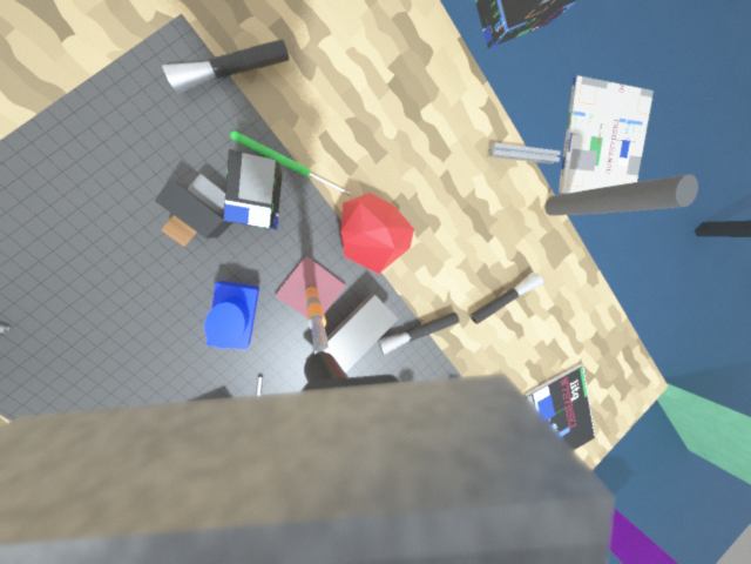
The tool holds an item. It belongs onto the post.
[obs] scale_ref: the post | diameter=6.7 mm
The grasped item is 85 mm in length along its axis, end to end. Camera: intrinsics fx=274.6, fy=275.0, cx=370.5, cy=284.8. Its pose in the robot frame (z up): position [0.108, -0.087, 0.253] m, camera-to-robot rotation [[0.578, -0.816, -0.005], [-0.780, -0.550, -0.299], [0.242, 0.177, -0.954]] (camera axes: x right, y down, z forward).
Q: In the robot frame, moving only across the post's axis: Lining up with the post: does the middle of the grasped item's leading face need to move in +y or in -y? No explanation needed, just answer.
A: -y

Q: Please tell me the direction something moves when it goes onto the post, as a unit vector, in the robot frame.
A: [0.00, 0.00, -1.00]

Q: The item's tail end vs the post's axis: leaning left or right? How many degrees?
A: right, 10°

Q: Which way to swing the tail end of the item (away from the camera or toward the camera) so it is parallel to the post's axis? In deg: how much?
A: toward, 2°

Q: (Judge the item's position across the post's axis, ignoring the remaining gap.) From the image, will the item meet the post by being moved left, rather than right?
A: No

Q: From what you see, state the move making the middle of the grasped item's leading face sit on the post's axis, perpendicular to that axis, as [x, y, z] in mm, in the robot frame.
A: [1.2, -1.2, 0.0]

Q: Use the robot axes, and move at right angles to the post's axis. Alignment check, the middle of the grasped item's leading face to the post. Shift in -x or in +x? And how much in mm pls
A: +x, 1.2 mm

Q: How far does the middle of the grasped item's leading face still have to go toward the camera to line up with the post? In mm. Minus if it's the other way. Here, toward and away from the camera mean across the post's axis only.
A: 0.0
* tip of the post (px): [322, 353]
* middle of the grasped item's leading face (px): [320, 366]
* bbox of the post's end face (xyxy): [314, 345, 330, 360]
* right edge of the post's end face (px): [330, 351]
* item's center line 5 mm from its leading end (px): [323, 372]
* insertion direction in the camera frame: [-0.24, -0.18, 0.95]
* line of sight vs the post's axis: 24°
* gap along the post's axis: 11.8 mm
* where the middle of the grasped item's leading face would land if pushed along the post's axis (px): [318, 354]
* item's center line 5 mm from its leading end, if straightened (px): [321, 373]
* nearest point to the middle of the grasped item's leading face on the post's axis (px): [324, 365]
